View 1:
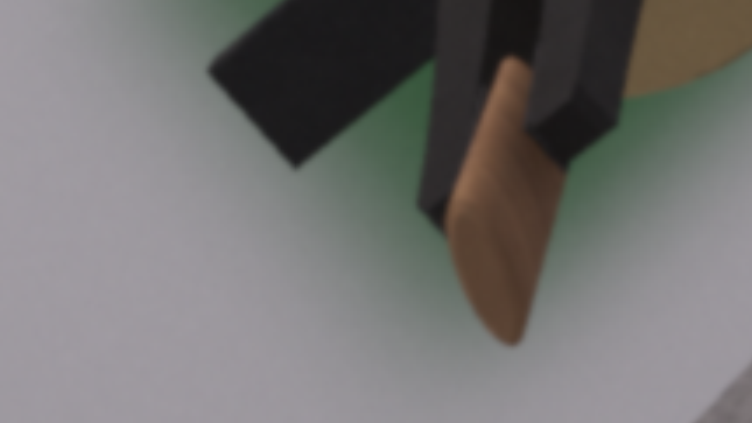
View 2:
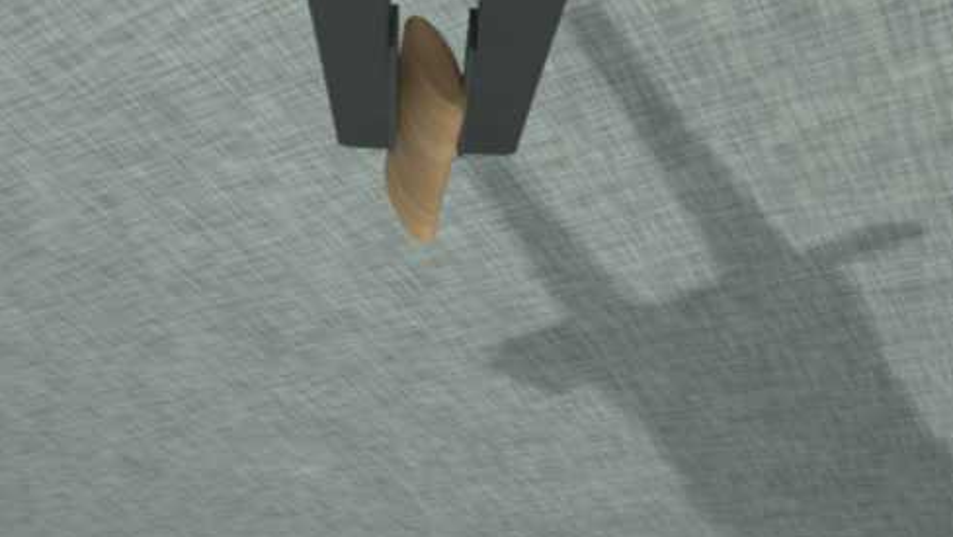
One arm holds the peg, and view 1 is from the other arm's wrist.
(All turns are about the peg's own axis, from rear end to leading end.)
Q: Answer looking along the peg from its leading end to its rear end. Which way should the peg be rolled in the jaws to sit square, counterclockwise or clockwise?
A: Counterclockwise
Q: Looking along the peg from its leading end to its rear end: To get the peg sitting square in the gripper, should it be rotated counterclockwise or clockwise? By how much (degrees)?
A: Counterclockwise, 23.0°
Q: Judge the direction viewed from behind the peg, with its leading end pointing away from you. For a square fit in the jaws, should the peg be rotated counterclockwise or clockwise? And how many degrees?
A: Clockwise, 23.0°
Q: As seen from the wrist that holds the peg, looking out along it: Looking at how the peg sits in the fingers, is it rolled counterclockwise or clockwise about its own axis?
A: Counterclockwise
